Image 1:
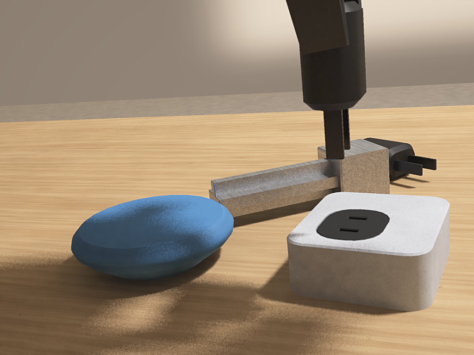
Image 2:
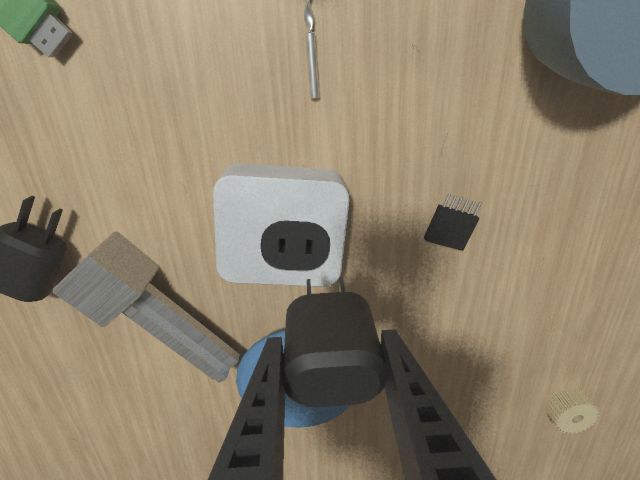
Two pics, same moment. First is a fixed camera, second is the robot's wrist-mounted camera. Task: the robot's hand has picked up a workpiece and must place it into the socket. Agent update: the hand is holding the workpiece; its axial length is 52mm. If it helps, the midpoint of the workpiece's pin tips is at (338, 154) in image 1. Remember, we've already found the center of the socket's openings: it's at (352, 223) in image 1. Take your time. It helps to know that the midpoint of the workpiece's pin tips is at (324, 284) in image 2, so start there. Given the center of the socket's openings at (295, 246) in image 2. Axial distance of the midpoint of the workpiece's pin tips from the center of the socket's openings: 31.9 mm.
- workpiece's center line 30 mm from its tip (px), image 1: (334, 71)
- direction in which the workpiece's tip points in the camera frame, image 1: [0.10, 0.95, 0.29]
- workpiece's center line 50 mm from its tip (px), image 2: (335, 380)
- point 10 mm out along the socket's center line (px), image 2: (295, 256)
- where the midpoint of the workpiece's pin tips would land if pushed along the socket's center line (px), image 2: (321, 248)
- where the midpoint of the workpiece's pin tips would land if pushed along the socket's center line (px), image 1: (343, 235)

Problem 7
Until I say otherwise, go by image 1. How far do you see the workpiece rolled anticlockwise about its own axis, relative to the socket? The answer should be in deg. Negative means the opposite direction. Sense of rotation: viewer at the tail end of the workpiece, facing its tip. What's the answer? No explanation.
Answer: +7

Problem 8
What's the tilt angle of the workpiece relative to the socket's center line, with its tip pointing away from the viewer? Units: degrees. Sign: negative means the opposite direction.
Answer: 0

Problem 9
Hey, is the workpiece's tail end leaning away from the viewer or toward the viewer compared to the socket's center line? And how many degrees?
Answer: 0°

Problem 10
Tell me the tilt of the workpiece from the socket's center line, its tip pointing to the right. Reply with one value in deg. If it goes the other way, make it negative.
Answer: 0

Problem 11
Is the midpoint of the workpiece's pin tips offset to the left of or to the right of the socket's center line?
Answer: left

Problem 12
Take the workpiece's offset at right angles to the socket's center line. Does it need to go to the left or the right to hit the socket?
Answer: right

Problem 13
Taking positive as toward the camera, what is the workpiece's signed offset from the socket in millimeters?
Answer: +11.4 mm

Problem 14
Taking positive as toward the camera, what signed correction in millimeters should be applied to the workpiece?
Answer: -11.4 mm
